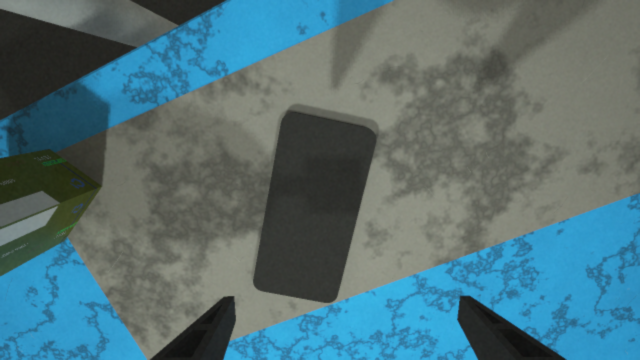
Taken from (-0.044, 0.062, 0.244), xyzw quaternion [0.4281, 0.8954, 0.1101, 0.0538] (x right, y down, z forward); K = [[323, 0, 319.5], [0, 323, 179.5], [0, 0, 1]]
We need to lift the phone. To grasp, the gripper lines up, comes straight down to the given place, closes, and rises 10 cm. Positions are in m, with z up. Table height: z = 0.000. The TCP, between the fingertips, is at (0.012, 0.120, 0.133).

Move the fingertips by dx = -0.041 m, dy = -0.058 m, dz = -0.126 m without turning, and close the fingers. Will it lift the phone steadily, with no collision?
No.

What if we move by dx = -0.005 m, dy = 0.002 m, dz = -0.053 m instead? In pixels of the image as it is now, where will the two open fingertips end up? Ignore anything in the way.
(268, 244) and (427, 244)

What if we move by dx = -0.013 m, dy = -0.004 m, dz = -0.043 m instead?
(264, 233) and (436, 233)

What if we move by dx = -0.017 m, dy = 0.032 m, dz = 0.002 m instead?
(325, 326) and (549, 326)

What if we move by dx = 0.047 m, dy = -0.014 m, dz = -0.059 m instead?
(195, 286) and (343, 286)

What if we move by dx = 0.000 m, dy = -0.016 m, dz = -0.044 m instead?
(231, 238) and (401, 238)

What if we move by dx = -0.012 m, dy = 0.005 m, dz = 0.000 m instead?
(263, 294) and (489, 293)

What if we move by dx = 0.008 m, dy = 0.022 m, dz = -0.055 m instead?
(283, 279) and (436, 278)
